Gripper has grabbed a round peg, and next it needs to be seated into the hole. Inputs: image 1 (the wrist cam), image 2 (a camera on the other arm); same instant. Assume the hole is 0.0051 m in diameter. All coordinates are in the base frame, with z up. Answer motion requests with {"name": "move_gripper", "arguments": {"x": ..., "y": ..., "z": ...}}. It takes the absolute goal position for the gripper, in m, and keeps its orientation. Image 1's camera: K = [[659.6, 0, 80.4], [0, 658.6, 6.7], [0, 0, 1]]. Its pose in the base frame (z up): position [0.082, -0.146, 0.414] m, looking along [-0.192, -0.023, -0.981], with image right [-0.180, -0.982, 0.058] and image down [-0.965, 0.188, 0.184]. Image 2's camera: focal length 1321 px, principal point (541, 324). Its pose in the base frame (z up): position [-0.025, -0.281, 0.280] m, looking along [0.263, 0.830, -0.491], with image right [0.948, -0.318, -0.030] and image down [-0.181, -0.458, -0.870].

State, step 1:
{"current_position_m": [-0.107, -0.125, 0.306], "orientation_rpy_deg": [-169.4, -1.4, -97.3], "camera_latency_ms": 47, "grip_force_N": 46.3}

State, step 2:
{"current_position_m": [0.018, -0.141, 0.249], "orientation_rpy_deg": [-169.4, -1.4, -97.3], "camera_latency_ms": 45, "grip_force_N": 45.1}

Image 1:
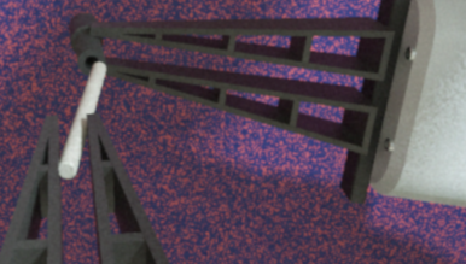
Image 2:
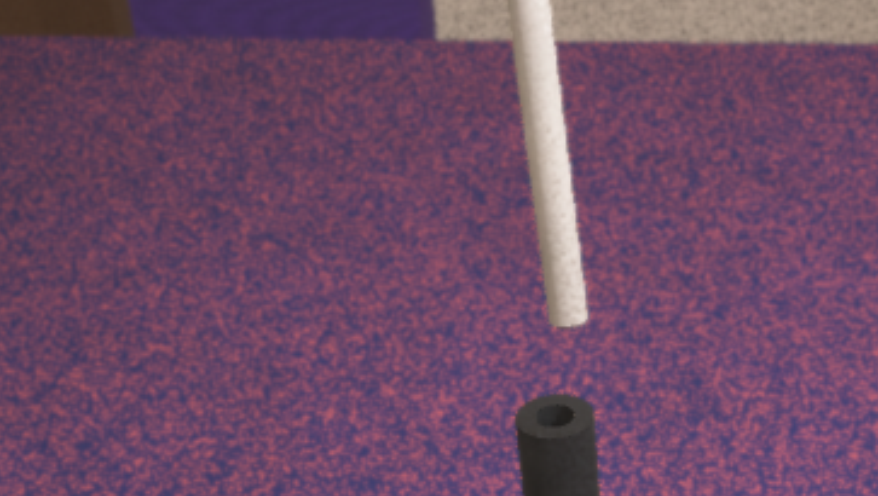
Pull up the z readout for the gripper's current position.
0.249

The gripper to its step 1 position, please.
{"name": "move_gripper", "arguments": {"x": -0.107, "y": -0.125, "z": 0.306}}
